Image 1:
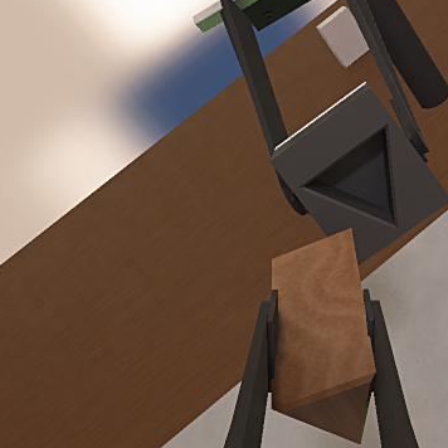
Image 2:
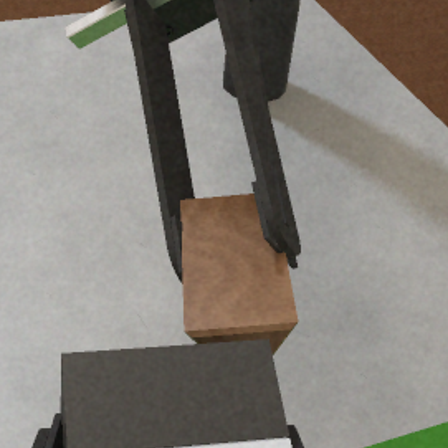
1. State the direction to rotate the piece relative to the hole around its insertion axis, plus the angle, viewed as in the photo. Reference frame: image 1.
counterclockwise, 11.7°
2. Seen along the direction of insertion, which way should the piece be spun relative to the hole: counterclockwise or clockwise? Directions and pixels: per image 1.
It should be spun counterclockwise.
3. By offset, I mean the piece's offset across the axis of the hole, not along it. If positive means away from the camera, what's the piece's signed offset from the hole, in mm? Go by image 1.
+21.6 mm
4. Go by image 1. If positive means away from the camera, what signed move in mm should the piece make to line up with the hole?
-21.6 mm
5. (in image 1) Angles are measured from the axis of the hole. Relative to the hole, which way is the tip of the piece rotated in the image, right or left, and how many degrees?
Left, 1.7 degrees
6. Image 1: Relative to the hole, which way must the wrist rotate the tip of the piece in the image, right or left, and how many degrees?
Right, 1.7 degrees
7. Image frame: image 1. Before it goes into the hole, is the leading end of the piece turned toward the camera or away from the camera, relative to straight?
toward
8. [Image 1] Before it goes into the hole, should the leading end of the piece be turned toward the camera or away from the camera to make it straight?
away
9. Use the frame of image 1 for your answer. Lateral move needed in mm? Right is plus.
16.2 mm
